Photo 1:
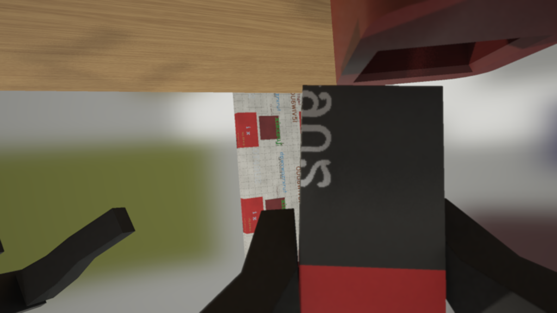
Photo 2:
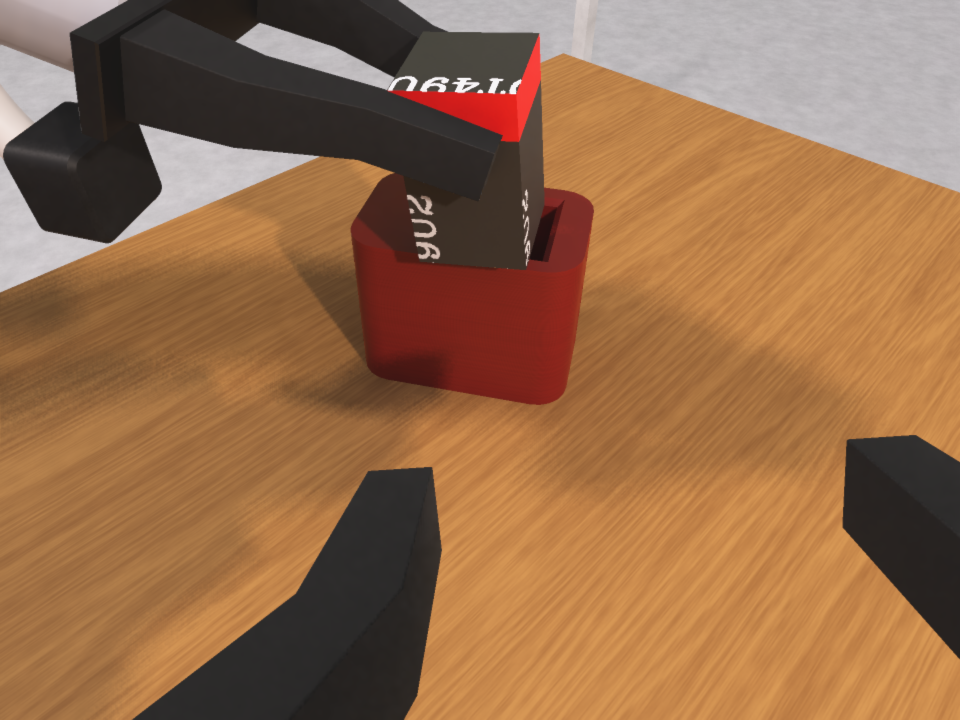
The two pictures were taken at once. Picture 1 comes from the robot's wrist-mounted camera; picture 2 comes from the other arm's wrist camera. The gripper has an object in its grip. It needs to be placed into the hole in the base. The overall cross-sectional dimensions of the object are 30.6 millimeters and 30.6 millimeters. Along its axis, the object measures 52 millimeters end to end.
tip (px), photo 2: [484, 232]
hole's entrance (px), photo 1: [433, 63]
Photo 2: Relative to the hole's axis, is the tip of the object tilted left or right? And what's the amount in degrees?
right, 6°
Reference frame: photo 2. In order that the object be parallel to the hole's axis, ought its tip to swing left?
yes
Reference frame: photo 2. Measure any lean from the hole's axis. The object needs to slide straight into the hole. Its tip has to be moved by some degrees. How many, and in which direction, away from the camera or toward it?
4 degrees, toward the camera.
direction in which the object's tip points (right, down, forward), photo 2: [0.09, 0.68, 0.73]
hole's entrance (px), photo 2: [500, 221]
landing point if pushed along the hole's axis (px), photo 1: [357, 69]
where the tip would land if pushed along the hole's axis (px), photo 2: [483, 255]
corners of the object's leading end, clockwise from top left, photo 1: [302, 84], [443, 85], [403, 113], [300, 111]
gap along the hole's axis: 8 mm
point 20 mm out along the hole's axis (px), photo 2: [502, 164]
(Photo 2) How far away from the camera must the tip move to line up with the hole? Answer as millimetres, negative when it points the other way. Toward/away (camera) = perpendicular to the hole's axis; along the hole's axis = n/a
+19
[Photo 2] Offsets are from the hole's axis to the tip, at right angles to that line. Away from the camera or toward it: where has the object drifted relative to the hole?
Toward it
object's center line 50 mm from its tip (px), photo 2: [466, 66]
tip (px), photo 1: [360, 100]
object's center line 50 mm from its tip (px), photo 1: [359, 297]
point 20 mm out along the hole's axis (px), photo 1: [439, 139]
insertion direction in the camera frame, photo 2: [-0.02, 0.73, 0.69]
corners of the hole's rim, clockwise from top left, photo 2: [462, 189], [557, 202], [542, 257], [437, 242]
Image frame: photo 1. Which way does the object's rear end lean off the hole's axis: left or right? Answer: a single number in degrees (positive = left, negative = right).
+4
